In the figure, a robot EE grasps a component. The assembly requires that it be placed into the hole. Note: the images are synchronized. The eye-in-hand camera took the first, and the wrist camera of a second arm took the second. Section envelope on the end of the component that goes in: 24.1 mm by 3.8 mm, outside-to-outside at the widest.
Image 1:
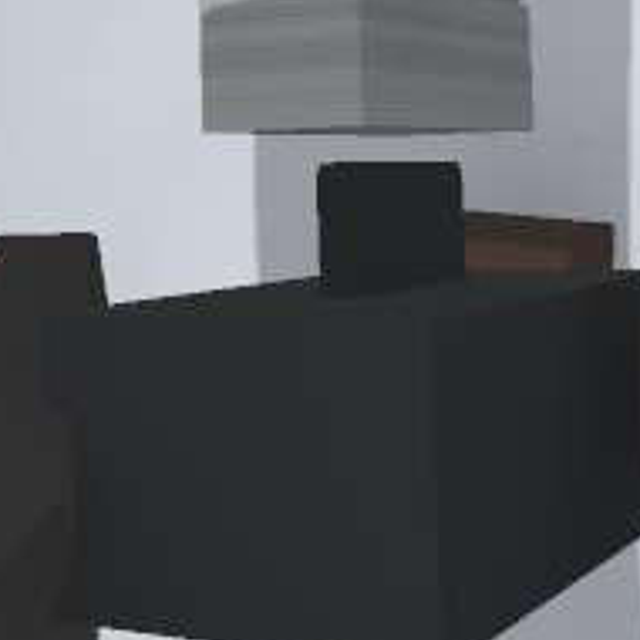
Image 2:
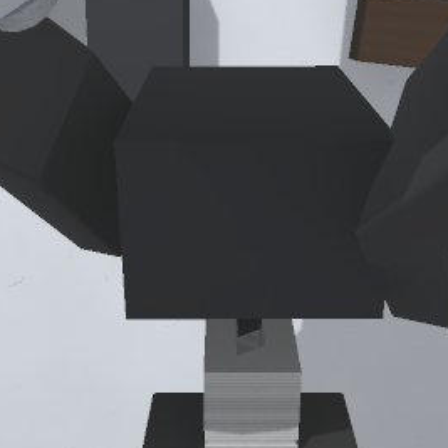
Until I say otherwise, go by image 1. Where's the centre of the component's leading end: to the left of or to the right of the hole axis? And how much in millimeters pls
right, 0.2 mm
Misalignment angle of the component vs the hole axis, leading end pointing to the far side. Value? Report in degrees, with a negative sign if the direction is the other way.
0
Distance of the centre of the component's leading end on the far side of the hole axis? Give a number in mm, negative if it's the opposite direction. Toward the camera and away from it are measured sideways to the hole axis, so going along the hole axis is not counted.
-0.3
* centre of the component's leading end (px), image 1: (385, 162)
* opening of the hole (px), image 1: (382, 131)
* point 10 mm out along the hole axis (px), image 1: (386, 247)
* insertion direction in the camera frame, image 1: [-0.03, -1.00, 0.08]
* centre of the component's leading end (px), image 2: (247, 305)
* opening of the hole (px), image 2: (248, 319)
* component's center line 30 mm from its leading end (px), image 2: (249, 121)
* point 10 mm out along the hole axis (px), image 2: (249, 263)
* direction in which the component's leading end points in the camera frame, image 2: [0.00, 0.89, 0.45]
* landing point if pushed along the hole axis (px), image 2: (247, 319)
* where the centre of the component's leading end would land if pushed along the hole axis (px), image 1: (384, 131)
